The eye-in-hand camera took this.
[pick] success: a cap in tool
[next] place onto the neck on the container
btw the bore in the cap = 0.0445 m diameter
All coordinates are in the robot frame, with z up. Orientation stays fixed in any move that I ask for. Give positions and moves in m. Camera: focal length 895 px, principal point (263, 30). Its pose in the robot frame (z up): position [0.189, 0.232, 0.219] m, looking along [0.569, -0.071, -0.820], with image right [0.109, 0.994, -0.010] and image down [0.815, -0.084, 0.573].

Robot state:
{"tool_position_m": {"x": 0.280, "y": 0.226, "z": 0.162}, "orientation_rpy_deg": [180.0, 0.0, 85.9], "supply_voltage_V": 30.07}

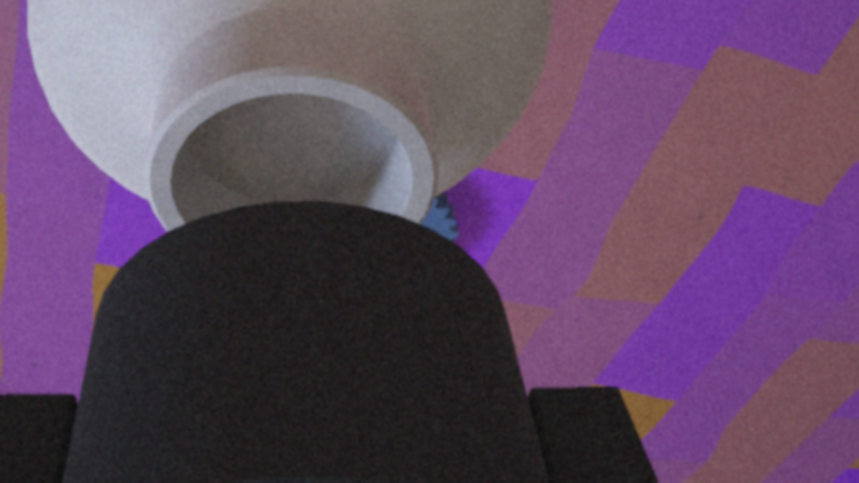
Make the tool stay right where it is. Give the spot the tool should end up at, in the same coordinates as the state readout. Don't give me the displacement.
{"x": 0.280, "y": 0.226, "z": 0.162}
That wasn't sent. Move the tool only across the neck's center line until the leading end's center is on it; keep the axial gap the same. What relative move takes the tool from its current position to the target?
{"x": 0.002, "y": -0.001, "z": 0.000}
